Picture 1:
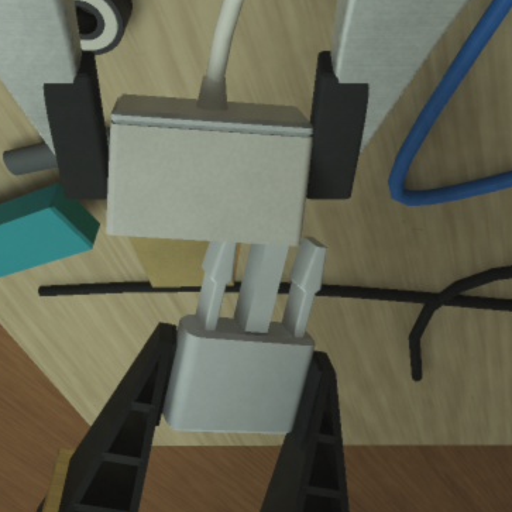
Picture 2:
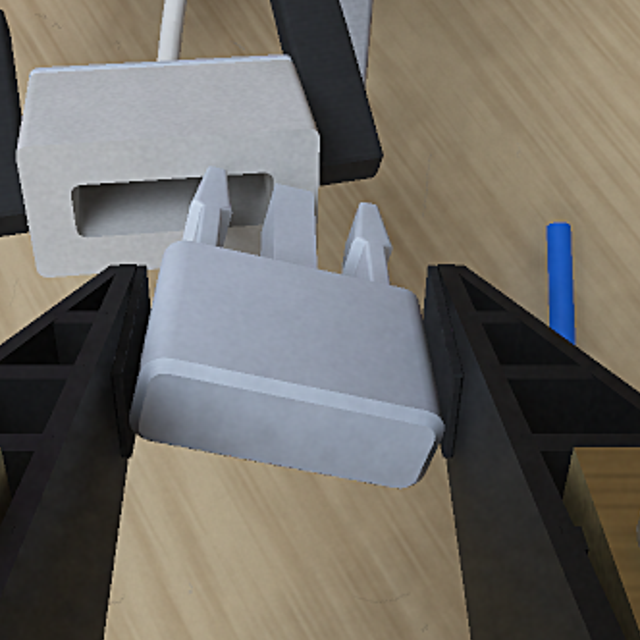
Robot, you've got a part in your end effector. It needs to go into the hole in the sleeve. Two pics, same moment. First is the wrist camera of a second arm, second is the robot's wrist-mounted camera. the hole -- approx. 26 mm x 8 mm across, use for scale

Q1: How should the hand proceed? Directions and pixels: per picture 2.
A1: Swing the part's tail end 8 deg right and 4 deg to the far side, pivoting on its leading end. Twist it 15 deg counterclockwise, as seen from its tail end. Shift the part 14.3 mm left and 2.4 mm to the near side. Then push it straight in.
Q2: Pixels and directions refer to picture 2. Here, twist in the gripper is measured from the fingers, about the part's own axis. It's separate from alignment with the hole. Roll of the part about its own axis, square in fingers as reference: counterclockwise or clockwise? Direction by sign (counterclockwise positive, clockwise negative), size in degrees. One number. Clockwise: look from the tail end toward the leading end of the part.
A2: -15
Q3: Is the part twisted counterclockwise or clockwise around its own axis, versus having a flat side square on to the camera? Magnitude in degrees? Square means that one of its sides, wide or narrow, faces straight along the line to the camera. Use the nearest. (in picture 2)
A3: 15 deg clockwise
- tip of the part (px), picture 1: (271, 236)
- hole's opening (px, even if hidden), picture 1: (202, 224)
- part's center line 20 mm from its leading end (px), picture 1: (249, 325)
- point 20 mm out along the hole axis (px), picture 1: (195, 314)
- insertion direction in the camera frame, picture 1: [0.08, -0.96, -0.28]
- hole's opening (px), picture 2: (175, 205)
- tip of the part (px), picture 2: (287, 209)
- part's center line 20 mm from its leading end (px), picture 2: (287, 295)
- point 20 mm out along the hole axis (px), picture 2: (183, 298)
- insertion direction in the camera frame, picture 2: [-0.14, -0.59, 0.79]
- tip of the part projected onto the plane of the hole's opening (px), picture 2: (285, 202)
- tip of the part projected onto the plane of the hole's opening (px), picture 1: (272, 227)
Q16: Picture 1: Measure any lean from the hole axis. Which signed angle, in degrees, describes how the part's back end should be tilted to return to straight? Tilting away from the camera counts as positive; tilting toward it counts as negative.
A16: +4°
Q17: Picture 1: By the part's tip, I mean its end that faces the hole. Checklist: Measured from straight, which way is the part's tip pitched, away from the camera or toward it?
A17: The tip is pitched 4° away from the camera.
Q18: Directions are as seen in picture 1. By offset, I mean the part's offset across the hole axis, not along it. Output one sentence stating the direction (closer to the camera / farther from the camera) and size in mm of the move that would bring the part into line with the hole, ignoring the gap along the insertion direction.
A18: Move it 2.2 mm closer to the camera.
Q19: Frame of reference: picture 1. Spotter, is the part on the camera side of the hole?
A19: No
